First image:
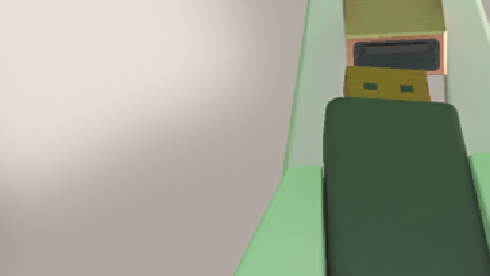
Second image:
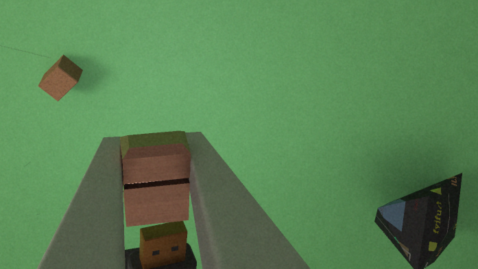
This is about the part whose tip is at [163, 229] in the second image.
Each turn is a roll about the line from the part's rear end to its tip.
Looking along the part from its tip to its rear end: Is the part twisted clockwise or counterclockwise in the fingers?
Counterclockwise
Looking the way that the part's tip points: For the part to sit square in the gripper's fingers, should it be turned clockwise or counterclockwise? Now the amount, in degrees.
Counterclockwise, 9°
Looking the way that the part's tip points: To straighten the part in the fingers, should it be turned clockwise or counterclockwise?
Counterclockwise
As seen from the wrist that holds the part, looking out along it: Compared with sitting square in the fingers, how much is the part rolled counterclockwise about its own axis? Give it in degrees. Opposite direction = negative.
-9
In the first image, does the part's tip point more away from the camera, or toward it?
Away
